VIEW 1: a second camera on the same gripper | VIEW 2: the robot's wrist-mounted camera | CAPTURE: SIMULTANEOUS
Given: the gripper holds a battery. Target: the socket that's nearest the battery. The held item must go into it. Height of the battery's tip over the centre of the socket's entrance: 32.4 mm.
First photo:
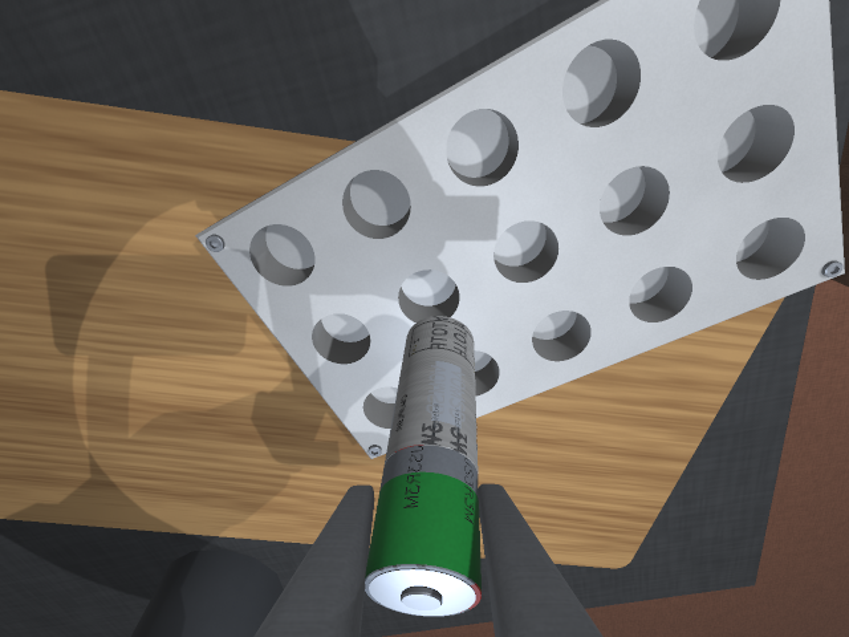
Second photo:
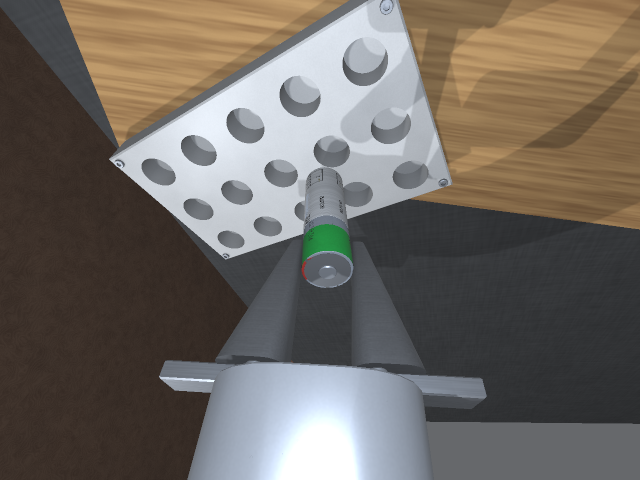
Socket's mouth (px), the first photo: (428, 298)
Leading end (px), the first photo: (440, 342)
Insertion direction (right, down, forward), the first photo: [0.00, -0.46, 0.89]
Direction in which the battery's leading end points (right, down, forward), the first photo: [0.08, -0.59, 0.81]
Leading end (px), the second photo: (324, 183)
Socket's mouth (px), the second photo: (331, 152)
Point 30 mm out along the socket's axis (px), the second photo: (329, 181)
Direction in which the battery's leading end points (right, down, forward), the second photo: [-0.01, -0.64, 0.77]
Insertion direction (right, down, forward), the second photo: [0.07, -0.74, 0.67]
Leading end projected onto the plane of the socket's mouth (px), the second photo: (327, 151)
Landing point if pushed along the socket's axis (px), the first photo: (436, 298)

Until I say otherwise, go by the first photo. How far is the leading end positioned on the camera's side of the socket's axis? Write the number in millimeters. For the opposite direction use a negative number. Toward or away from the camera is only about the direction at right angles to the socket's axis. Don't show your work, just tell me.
0

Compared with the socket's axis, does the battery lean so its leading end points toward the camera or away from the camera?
Toward

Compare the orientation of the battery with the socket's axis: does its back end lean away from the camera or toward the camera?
Away

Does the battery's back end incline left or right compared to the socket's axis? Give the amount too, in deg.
Left, 5°

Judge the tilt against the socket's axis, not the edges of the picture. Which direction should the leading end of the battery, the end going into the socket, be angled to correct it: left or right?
left

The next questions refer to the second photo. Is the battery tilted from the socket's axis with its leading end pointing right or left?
Left
